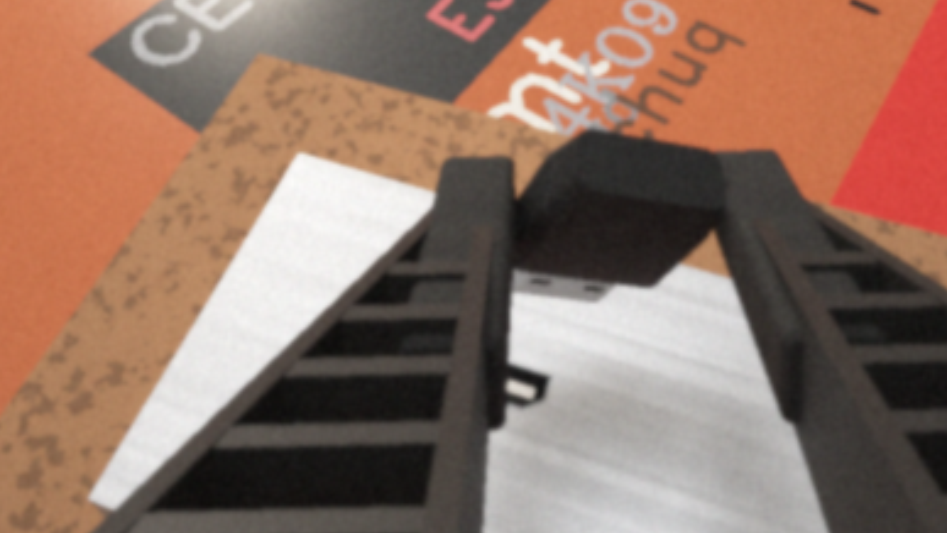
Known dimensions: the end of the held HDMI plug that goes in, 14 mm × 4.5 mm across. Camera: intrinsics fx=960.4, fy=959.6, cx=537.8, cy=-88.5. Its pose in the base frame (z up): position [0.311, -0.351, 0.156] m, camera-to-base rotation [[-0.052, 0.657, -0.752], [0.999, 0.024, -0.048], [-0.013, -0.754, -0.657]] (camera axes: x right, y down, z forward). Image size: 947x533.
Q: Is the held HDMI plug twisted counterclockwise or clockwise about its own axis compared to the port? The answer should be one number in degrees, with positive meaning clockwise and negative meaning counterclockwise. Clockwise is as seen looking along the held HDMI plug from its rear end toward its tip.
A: -19
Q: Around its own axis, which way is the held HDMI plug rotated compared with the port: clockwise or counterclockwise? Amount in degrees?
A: 19° counterclockwise
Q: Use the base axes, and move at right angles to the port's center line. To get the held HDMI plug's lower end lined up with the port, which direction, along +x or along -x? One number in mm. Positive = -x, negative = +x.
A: -2.5
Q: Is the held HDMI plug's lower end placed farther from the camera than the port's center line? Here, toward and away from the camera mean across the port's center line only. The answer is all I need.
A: Yes
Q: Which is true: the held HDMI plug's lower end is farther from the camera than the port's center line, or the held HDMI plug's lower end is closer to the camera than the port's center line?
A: Farther
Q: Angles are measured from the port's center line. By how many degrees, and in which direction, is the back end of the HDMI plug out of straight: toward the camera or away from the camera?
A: 8°, toward the camera
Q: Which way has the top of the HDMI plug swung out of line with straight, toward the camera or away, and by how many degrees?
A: Toward the camera, 8°
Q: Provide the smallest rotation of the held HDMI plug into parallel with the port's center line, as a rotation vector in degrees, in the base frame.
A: [19, -5, 0]
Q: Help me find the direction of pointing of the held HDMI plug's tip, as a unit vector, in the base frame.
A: [-0.09, -0.33, -0.94]
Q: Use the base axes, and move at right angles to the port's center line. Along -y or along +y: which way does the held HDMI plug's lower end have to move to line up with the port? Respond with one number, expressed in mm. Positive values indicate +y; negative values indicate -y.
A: -7.9
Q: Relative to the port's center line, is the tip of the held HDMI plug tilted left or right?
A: Left
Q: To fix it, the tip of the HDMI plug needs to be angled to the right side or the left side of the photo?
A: It needs to be angled to the right side.
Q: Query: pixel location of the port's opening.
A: x=491, y=377
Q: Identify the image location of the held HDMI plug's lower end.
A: x=554, y=279
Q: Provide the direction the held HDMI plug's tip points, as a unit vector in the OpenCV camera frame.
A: [-0.31, 0.64, 0.70]
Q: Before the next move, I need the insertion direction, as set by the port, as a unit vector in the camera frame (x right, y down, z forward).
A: [0.01, 0.75, 0.66]
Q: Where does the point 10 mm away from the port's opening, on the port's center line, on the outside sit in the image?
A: x=487, y=340
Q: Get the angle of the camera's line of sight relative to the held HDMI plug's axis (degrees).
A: 28
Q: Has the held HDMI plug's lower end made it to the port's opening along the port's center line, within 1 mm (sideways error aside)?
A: No
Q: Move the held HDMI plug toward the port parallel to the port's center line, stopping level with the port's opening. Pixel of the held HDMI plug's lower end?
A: x=555, y=360
